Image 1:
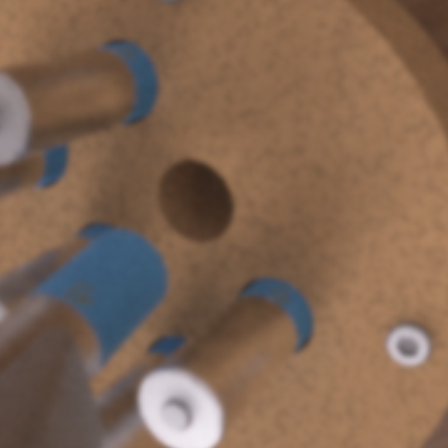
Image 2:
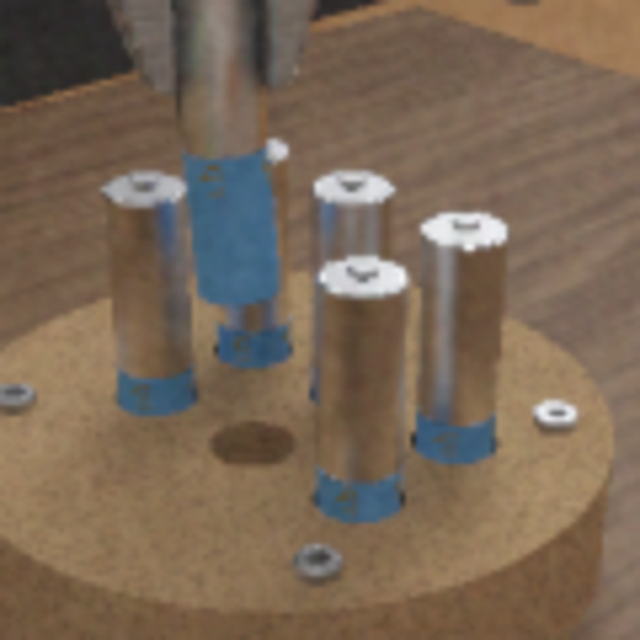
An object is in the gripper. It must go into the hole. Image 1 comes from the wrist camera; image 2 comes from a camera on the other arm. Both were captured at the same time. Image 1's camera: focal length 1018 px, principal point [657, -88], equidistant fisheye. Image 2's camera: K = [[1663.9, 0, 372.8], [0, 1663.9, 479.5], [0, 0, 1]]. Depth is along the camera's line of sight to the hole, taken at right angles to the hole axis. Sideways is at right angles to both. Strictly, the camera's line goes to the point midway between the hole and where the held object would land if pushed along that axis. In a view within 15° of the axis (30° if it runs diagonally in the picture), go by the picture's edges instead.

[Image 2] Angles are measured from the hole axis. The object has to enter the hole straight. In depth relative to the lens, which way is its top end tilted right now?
Away from the lens
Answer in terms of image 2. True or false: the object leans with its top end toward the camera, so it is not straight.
False
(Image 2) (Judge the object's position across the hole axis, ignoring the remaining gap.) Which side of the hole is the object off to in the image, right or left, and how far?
Left, 1.2 mm
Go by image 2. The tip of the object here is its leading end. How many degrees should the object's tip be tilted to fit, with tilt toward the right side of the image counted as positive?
-4°
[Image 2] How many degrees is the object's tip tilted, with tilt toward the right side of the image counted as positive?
4°
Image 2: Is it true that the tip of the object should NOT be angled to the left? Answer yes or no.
no
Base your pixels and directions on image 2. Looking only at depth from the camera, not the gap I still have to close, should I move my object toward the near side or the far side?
Toward the near side.
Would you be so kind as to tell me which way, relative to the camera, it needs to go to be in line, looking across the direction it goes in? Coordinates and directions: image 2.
Toward the camera
